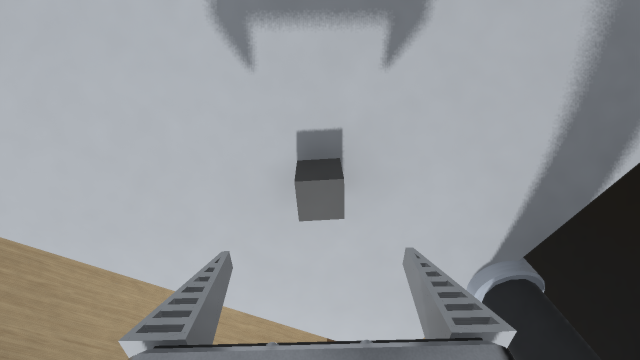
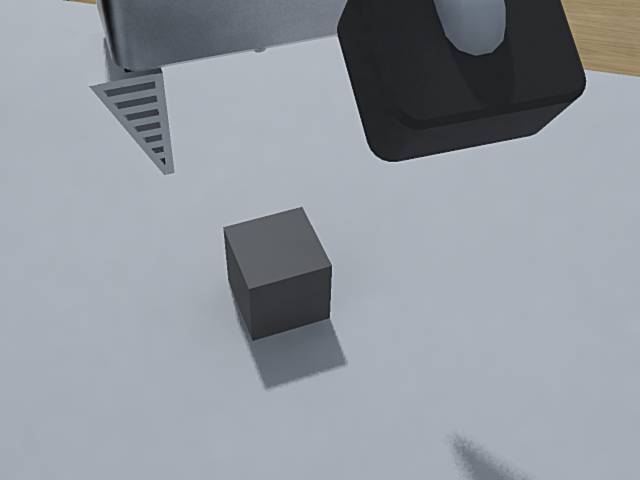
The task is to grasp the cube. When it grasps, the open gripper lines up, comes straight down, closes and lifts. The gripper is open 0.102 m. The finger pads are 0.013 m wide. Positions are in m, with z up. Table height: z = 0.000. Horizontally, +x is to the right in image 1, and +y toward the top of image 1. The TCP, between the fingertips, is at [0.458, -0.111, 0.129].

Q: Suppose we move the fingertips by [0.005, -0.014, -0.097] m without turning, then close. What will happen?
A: It's held firmly, and lifts cleanly.

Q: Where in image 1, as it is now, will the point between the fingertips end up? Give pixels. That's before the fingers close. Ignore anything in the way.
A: [322, 192]

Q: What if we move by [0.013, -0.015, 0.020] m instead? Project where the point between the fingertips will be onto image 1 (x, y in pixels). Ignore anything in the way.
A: [342, 303]

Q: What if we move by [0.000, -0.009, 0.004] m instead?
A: [317, 274]
